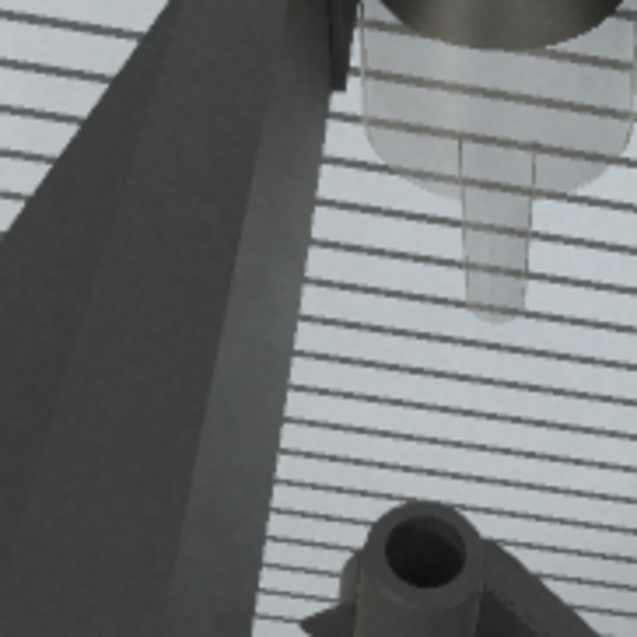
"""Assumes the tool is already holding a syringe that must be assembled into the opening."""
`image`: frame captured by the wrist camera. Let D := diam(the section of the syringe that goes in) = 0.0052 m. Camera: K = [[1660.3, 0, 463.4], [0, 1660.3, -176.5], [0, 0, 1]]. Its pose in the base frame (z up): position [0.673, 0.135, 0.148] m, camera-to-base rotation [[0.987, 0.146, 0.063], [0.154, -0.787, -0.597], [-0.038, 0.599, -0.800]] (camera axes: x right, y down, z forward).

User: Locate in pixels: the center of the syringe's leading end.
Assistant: x=495, y=300
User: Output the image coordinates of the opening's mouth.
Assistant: x=425, y=551
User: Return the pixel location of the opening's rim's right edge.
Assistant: x=466, y=558
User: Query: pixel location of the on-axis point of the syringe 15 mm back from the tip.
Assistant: x=497, y=135
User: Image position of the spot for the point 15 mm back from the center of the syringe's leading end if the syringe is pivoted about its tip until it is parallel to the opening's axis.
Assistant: x=521, y=138
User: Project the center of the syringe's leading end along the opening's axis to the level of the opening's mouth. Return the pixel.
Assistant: x=458, y=529
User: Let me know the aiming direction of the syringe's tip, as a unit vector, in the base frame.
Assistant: [0.16, -0.98, 0.11]
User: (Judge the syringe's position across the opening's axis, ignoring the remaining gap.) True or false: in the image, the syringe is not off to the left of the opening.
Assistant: True
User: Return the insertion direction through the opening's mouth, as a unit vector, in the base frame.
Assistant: [0.05, -0.99, 0.11]
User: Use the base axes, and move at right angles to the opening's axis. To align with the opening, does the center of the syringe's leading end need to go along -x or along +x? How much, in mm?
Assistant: 2.5 mm -x
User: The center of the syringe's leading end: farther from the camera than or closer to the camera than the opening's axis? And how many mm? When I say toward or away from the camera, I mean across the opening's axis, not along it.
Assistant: 2.4 mm farther
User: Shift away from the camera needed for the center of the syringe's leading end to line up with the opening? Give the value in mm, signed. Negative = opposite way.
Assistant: -2.4
